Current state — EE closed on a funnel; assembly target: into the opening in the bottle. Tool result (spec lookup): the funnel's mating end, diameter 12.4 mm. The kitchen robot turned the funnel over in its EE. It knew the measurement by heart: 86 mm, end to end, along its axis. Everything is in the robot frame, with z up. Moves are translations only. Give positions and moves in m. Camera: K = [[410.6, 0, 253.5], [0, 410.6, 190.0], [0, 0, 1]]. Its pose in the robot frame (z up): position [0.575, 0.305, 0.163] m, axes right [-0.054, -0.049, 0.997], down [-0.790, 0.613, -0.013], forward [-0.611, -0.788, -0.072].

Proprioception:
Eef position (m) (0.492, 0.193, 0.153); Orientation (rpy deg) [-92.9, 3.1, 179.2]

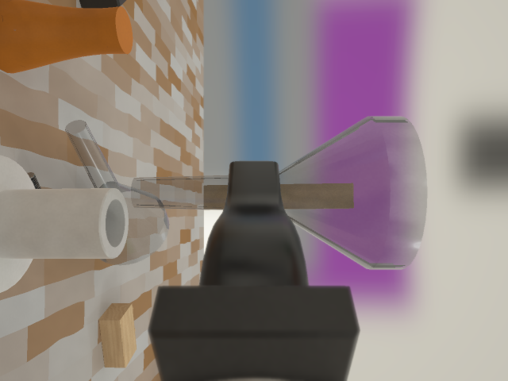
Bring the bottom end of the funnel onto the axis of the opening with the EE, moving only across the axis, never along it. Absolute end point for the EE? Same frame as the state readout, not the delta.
(0.493, 0.209, 0.153)
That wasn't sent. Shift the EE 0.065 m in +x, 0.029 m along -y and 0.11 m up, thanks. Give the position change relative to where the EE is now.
(0.065, -0.029, 0.110)
